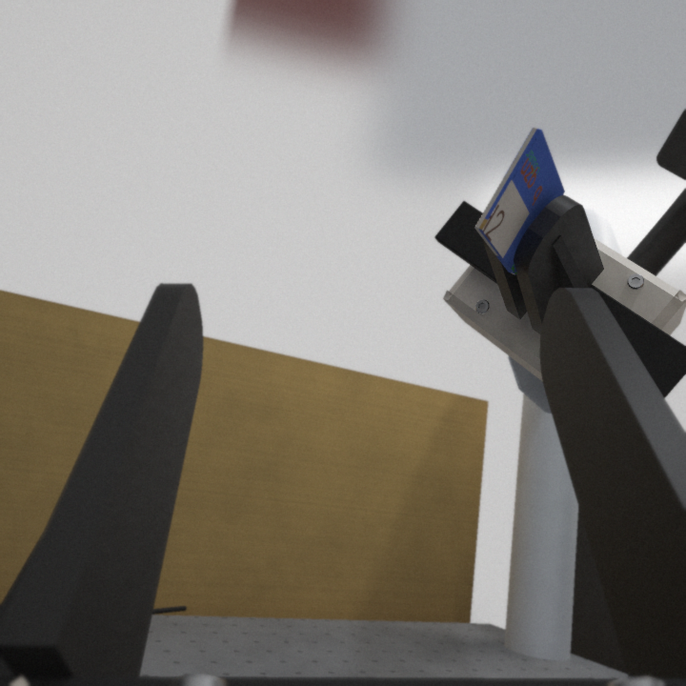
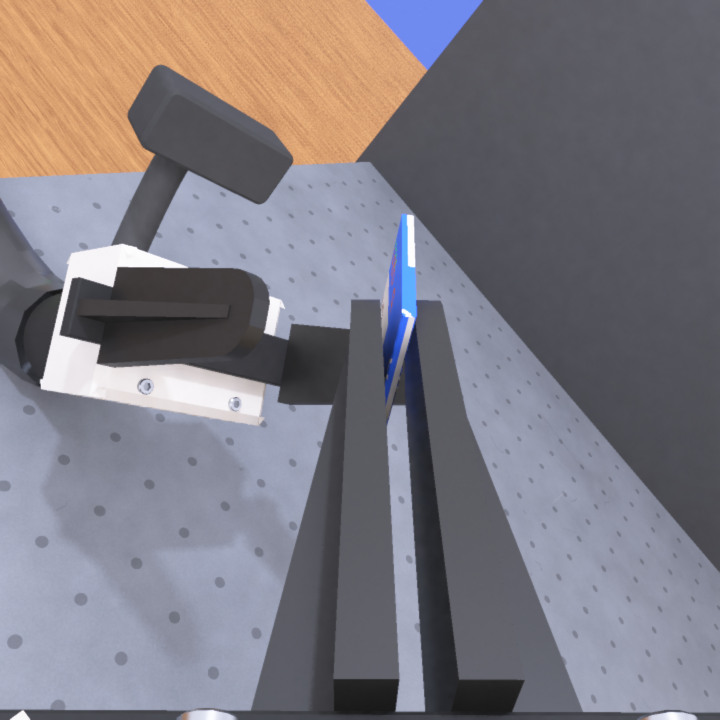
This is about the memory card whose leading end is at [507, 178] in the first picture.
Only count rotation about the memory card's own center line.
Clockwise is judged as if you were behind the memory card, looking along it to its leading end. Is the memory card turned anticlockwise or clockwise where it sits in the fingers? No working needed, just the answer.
Clockwise
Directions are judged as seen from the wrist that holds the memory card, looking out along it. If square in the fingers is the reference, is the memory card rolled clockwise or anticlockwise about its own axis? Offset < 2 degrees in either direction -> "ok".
Clockwise
